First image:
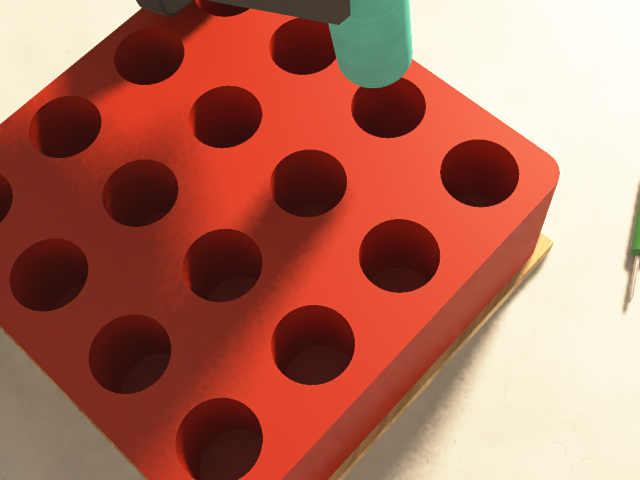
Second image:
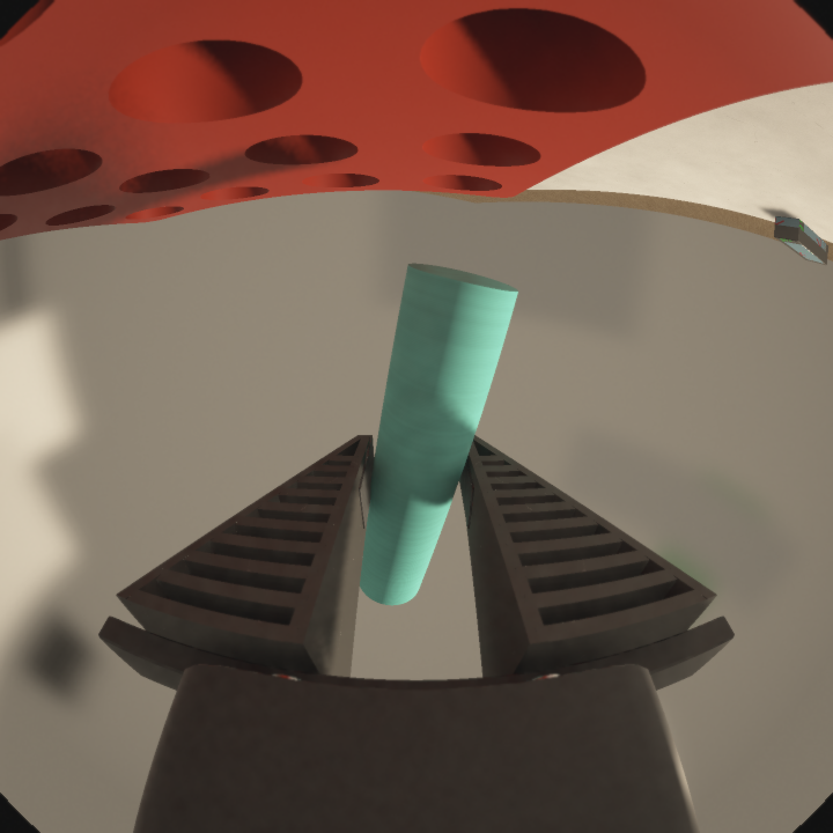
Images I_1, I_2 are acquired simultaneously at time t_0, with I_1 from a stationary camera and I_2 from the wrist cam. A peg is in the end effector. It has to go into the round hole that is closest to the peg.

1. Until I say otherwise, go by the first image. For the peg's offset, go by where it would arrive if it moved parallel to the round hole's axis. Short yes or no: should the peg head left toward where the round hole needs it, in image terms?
No
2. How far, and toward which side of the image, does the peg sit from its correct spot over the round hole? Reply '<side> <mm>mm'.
left 4.8mm
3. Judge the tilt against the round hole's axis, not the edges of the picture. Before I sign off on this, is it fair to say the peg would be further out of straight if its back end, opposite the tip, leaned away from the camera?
No
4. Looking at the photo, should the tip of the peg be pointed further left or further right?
It should be pointed further left.
